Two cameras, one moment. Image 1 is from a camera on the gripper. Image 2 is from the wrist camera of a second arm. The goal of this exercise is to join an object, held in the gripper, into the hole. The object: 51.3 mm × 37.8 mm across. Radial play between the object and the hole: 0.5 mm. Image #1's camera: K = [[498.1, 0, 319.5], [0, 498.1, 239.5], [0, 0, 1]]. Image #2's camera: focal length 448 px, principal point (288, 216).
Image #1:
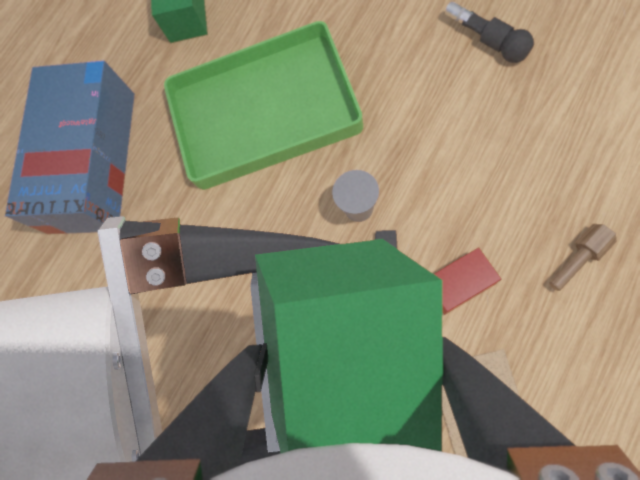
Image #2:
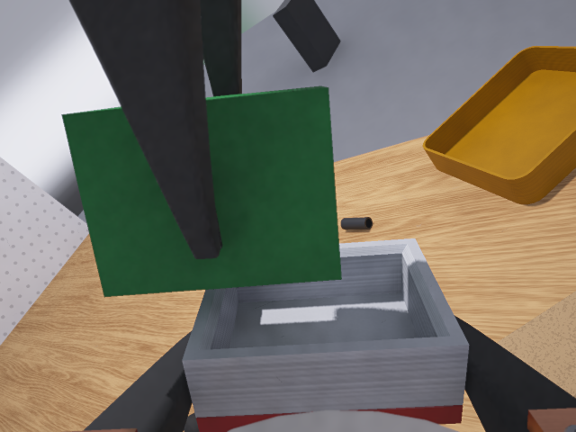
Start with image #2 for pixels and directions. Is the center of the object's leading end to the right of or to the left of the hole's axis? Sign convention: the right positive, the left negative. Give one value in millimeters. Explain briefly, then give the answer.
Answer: Leading end at (234, 255), hole at (318, 289)
Gap along the axis ≈ 13.0 mm
Pushed straight in, it lands at (241, 298)
Its miss has a component of 77.9 px to the left
Scale that way ≈ 3.76 px/mm
Offset = 77.9 / 3.76 = 20.7 mm
=> -20.7

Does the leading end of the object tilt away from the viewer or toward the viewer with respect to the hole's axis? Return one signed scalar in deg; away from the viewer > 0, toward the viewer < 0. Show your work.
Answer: Leading end at (234, 255)
30 mm back along its center line: (217, 136)
If it were straight, that would be at (215, 140)
The difference has a component of 4.9 px away from the viewer
At about 1.13 px/mm, that's 4.9 / 1.13 = 4.3 mm
Its back end leans asin(4.3 / 30) = 8° that way, so its leading end points toward the viewer
=> -8
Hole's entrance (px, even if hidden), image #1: (331, 366)
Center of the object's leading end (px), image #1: (325, 328)
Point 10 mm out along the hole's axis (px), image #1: (335, 382)
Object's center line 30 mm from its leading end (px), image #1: (354, 377)
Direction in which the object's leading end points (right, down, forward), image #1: [-0.23, -0.24, 0.94]
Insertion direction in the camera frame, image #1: [-0.09, -0.26, 0.96]
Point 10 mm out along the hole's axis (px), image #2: (316, 256)
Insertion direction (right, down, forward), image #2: [0.09, 0.91, 0.42]
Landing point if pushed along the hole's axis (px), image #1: (321, 310)

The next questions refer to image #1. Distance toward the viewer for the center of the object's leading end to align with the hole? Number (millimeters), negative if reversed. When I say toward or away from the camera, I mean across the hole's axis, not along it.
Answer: -20.7

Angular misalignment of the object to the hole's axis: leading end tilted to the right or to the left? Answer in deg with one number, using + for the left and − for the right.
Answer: 8

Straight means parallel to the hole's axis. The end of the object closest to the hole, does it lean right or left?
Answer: It leans left.
